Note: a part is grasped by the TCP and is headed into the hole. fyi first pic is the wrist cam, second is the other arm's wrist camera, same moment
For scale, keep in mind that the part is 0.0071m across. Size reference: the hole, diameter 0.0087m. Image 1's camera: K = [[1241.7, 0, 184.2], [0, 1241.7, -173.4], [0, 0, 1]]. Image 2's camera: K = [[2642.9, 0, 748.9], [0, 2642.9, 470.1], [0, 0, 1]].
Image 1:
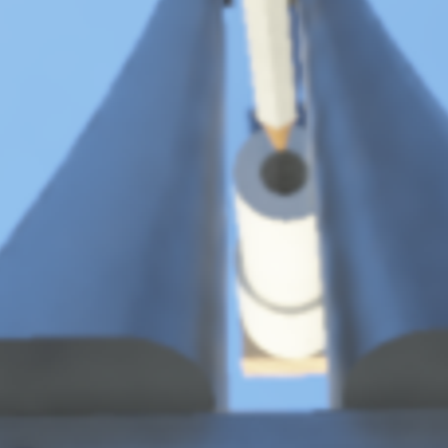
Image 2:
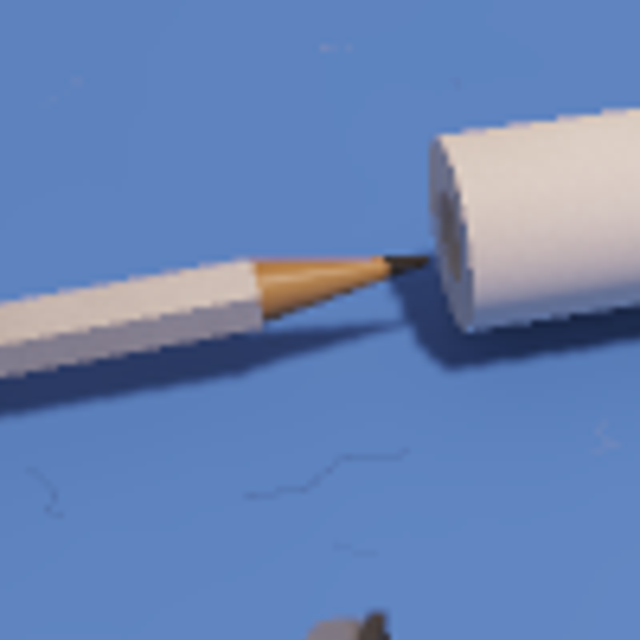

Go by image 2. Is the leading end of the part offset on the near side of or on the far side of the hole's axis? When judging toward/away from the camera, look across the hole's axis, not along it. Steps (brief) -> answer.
Image 2: leading end at (428, 260), hole at (450, 234)
Image 1: leading end at (281, 154), hole at (284, 172)
Let g be the gap along the axis, d the offset away from image 2's camera, and s the offset downward in image 2
s ≈ 2.1 mm
In image 2 it looks 2.4 mm out along the axis: 0.98 g + 0.17 d = 2.4
In image 1 it looks -0.4 mm across the axis (right is positive): 0.81 d - 0.59 s = -0.4
Solving: g = 2.3 mm, d = 1.0 mm
Final answer: far side

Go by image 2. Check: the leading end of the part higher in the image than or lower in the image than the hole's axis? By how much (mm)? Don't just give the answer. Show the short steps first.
Leading end at (428, 260), hole at (450, 234)
Gap along the axis ≈ 2.2 mm
Pushed straight in, it lands at (451, 257)
Its miss has a component of 22.6 px toward the bottom of the picture
Scale that way ≈ 10.7 px/mm
Offset = 22.6 / 10.7 = 2.1 mm
Final answer: 2.1 mm lower

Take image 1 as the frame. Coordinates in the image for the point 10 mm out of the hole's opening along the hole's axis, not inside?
(283, 147)

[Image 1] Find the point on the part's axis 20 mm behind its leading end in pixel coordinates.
(275, 99)

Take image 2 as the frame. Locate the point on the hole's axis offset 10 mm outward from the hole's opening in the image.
(344, 250)

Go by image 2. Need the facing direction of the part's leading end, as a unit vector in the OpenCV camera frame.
[0.94, -0.20, 0.26]

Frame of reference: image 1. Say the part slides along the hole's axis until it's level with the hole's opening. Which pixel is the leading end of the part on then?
(281, 160)

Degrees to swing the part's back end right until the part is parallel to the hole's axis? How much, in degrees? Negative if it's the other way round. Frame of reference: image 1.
+1

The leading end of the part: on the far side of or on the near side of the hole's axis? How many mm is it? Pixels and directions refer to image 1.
2.3 mm to the far side

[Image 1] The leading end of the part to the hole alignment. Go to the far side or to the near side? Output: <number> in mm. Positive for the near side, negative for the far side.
+2.3
